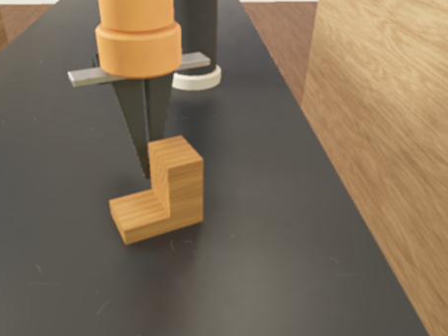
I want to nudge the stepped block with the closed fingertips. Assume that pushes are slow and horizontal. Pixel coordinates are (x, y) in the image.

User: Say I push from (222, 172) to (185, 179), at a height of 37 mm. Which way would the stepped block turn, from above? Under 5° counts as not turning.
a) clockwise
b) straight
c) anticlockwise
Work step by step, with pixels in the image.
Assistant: In the image, it goes mostly left.
The center of mass is at (167, 190). Projected to the push's height, it's at (166, 182).
The push's line passes through the center of mass.
Pushing left, through the center of mass, slides it with almost no turn.
Answer: b
